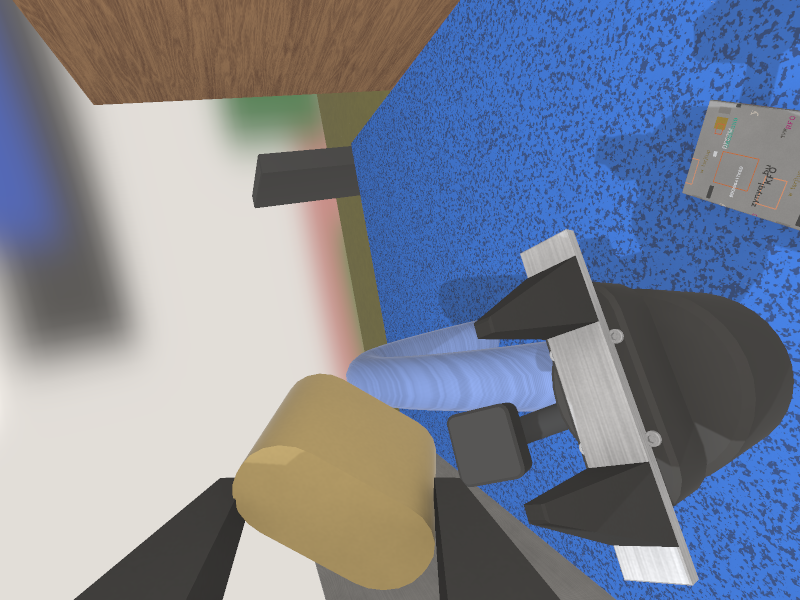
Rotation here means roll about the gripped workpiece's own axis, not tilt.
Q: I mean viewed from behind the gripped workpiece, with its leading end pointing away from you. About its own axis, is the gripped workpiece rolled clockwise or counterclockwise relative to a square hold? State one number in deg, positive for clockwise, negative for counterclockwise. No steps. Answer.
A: +31
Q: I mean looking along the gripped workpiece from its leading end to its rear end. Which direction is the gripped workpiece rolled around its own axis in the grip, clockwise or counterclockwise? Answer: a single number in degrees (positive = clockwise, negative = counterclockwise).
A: -31
